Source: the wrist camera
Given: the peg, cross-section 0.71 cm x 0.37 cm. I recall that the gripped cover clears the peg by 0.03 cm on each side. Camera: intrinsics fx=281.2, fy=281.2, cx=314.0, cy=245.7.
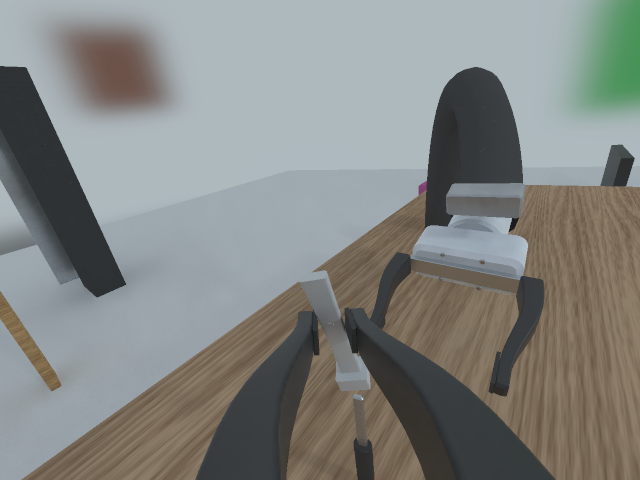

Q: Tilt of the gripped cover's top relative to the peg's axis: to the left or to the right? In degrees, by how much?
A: 9° left
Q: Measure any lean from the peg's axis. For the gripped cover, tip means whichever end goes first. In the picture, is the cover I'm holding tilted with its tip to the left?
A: No
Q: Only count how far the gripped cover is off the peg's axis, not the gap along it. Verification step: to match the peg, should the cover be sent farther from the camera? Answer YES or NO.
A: YES
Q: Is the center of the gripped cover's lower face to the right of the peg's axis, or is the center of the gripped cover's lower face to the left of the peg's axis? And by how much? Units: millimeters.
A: 0.7 mm left
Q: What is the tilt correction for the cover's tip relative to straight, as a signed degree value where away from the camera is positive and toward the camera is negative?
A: -13°
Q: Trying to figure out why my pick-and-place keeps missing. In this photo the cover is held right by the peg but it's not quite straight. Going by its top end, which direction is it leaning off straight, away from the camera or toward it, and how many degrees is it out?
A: Toward the camera, 13°
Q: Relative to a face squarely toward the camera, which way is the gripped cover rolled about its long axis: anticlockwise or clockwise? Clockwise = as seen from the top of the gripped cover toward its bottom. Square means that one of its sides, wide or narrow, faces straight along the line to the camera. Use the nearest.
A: Clockwise
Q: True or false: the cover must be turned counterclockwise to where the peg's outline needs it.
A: False
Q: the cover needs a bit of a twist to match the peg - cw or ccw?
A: cw
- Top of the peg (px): (357, 396)
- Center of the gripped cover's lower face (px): (355, 378)
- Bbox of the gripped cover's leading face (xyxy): [340, 366, 370, 391]
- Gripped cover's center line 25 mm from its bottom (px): (345, 355)
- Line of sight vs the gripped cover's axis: 30°
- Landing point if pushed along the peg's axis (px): (357, 399)
